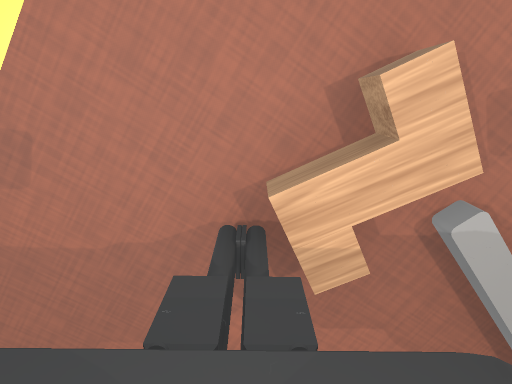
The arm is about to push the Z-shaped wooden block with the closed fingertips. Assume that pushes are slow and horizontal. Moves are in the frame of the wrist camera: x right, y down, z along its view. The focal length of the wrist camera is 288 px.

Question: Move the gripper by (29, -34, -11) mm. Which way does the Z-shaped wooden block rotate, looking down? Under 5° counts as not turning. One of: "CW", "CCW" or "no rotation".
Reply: CW
